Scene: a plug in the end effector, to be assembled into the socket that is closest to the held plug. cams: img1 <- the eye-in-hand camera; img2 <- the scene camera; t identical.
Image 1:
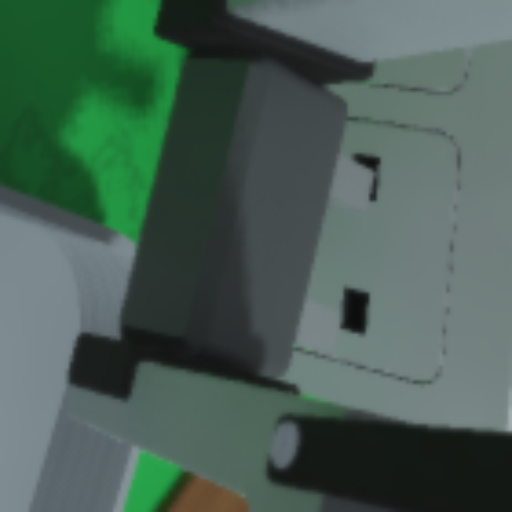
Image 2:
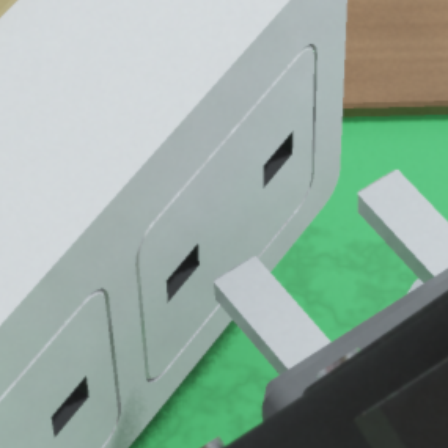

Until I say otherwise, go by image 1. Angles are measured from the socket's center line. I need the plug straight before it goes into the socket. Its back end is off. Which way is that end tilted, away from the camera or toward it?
Toward the camera.

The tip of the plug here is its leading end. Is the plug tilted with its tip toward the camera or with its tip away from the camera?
It's tilted 8° with its tip away from the camera.

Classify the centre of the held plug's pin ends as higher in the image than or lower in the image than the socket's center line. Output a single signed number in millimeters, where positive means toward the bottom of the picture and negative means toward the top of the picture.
2

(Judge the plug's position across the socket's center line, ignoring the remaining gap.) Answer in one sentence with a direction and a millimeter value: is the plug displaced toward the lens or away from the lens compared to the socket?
It is displaced 4 mm toward the lens.

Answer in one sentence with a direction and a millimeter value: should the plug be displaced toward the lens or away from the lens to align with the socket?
It should be displaced 4 mm away from the lens.

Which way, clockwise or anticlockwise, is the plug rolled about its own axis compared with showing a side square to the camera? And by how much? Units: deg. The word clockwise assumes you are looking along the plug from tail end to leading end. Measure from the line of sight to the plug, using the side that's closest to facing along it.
Anticlockwise, 12°

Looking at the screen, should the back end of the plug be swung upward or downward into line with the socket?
downward

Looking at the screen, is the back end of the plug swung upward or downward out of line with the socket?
upward

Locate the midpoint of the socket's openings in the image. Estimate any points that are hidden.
(359, 244)

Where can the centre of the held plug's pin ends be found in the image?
(344, 261)

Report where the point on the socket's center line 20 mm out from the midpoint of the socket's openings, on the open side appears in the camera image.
(287, 264)

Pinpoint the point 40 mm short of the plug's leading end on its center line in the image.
(192, 197)

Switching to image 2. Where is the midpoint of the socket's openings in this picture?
(231, 215)

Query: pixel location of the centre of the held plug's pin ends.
(304, 231)

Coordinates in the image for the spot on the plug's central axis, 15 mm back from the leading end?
(377, 311)

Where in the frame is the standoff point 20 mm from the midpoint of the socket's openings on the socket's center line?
(364, 283)

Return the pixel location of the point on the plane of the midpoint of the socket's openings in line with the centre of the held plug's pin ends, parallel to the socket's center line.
(231, 193)

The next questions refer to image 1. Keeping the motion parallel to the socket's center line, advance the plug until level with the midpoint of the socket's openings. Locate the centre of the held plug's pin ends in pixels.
(383, 250)

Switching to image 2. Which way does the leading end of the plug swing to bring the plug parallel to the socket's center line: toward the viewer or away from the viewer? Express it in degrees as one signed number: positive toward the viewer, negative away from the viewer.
11

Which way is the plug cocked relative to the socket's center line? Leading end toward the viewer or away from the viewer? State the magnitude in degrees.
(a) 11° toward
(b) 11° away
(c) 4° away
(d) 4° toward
b

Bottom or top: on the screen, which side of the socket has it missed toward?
top

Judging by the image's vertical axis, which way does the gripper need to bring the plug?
Down
